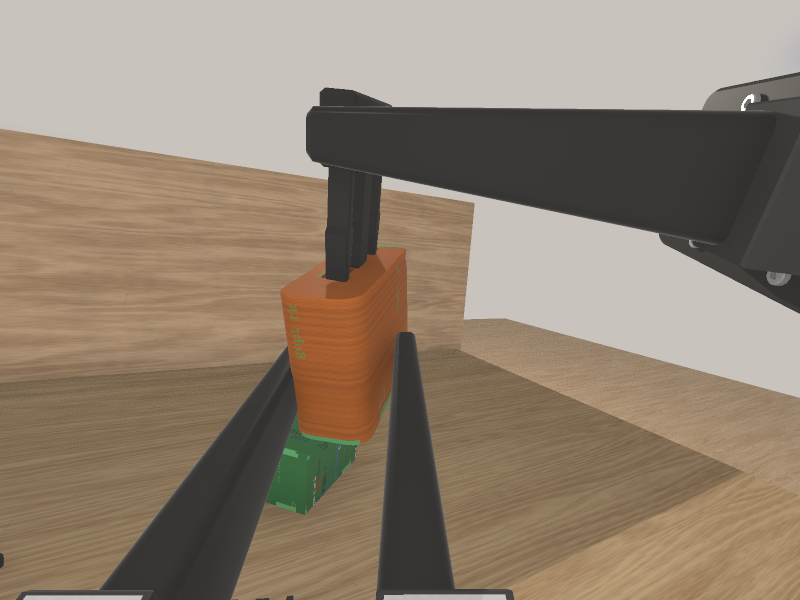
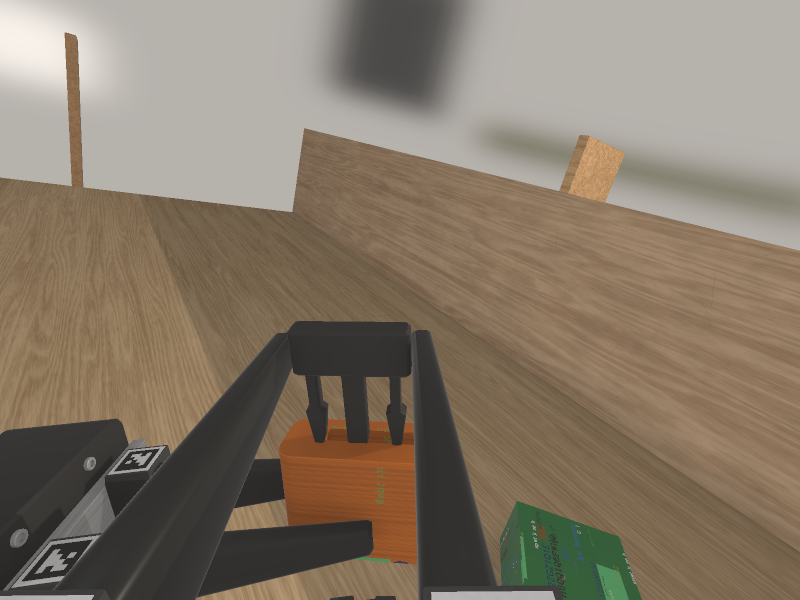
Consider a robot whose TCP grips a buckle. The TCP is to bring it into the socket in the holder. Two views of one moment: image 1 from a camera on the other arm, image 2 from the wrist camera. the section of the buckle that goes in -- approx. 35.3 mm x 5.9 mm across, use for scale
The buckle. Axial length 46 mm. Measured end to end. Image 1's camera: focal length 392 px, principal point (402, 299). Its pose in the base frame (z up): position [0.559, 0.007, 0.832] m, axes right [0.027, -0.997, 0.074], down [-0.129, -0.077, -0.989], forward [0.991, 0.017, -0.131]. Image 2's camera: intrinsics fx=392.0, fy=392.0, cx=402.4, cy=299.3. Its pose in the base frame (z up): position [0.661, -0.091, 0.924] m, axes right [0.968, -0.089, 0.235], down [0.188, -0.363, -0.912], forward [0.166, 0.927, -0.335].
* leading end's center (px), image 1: (353, 264)
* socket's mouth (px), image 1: (353, 261)
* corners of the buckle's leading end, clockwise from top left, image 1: (324, 278), (360, 250), (376, 252), (345, 282)
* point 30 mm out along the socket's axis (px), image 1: (347, 162)
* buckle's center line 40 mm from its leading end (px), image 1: (361, 122)
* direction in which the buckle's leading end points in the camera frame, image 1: [-0.10, 0.92, 0.39]
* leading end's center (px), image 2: (359, 438)
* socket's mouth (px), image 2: (374, 436)
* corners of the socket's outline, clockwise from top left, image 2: (329, 428), (424, 433), (423, 445), (323, 439)
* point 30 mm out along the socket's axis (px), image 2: (371, 362)
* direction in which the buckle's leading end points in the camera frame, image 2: [0.02, 0.92, 0.40]
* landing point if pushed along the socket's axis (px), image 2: (359, 439)
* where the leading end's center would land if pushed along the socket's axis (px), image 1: (354, 265)
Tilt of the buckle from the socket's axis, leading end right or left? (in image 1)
left
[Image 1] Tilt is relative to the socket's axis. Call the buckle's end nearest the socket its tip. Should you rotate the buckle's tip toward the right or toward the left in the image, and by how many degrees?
Toward the right, 6°
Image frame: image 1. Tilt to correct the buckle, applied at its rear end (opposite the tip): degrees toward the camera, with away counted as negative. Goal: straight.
-2°
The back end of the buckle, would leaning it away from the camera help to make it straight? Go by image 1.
Yes
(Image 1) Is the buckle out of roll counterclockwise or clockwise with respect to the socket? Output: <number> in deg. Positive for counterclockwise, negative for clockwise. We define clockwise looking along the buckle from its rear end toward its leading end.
+2
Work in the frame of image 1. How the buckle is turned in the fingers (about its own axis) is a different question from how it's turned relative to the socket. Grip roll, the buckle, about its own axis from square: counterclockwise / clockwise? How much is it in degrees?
clockwise, 4 deg
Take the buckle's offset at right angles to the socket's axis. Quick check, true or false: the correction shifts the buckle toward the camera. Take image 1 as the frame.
False
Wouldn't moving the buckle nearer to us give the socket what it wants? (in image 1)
No
